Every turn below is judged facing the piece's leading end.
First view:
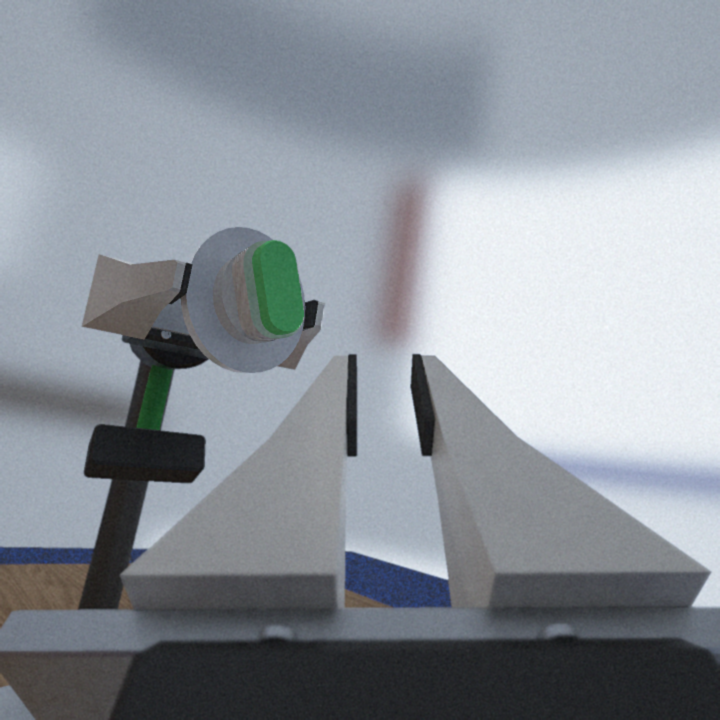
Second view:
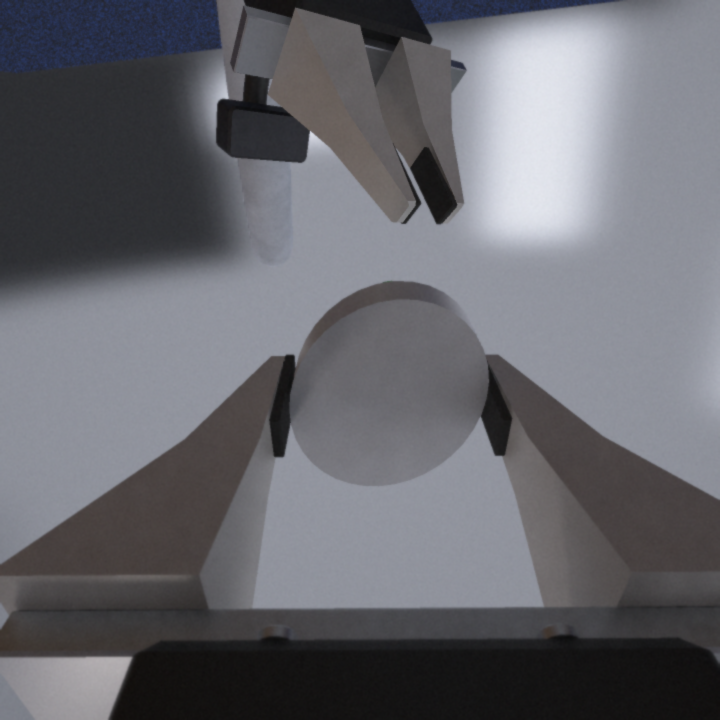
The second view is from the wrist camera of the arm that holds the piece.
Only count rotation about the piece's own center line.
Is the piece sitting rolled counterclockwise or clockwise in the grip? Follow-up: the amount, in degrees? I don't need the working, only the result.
Counterclockwise, 20°
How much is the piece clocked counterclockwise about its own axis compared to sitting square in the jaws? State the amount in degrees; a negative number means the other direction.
20
